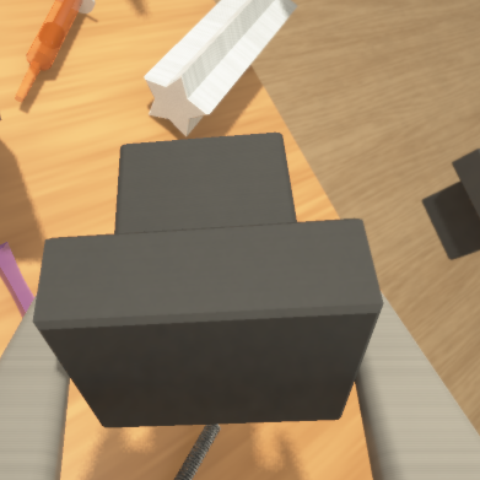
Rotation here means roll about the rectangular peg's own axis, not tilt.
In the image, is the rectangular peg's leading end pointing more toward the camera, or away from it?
away
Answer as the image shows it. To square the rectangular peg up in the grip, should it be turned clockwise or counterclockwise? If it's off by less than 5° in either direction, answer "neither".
clockwise
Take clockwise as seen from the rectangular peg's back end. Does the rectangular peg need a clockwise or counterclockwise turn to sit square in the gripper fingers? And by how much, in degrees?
clockwise, 7°
